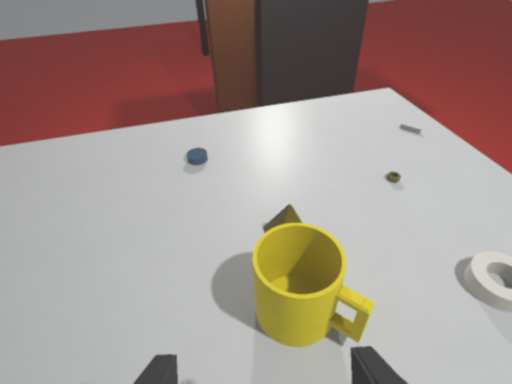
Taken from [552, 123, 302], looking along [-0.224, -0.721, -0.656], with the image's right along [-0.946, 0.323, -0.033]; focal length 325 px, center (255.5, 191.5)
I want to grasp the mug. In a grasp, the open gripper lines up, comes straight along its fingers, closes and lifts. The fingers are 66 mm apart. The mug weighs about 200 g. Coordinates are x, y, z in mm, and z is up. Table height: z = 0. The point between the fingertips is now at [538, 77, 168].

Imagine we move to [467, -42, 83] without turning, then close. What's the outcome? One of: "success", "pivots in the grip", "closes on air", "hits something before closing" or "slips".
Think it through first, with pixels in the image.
Open fingertips: [257, 244] and [333, 241]
Their height above the table: 83 mm
Way in: a finger hits the mug at [252, 257].
Answer: hits something before closing
